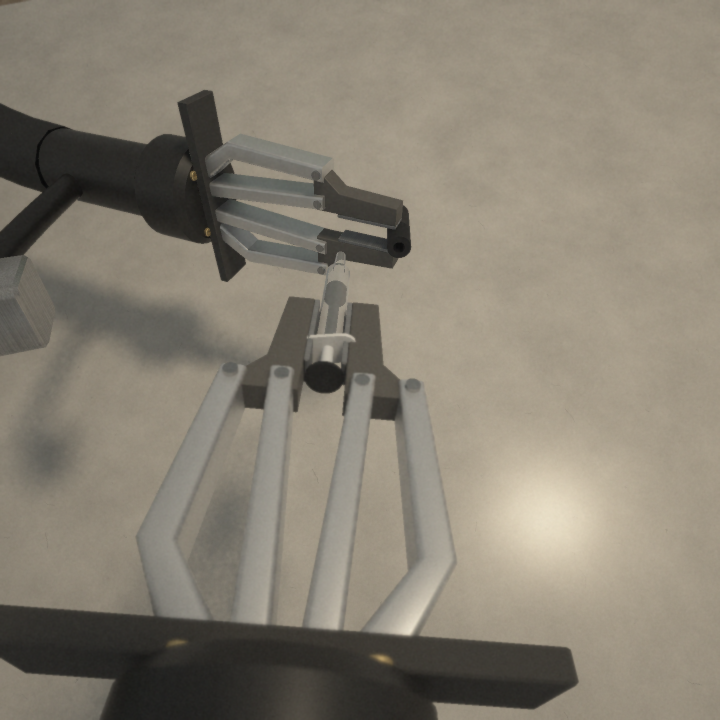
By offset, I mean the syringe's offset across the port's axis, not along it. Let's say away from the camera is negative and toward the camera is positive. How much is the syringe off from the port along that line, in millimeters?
+7 mm

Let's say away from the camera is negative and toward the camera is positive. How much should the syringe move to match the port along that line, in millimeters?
-7 mm

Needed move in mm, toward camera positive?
-7 mm

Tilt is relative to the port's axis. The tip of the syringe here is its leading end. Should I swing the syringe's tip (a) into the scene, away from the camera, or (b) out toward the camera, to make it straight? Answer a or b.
b

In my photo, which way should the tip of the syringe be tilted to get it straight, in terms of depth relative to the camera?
Toward the camera

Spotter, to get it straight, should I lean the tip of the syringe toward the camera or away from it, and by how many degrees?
Toward the camera, 6°

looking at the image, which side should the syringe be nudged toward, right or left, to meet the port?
right

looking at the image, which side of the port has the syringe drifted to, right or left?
left
